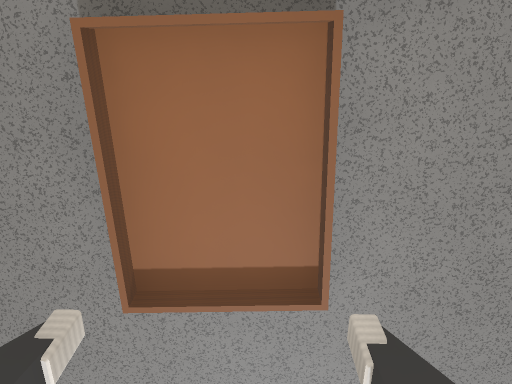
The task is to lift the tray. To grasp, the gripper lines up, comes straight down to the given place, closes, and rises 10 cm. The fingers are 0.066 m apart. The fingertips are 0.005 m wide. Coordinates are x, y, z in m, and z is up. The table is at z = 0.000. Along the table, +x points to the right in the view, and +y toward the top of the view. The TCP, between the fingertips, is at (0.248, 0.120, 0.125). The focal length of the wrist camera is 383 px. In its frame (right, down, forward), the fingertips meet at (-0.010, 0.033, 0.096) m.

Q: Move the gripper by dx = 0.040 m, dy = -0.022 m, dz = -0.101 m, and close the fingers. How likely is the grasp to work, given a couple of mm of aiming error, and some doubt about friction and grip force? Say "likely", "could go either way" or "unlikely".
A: unlikely

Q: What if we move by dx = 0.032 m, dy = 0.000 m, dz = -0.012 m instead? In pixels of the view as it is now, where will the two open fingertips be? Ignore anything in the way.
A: (215, 295) and (452, 299)
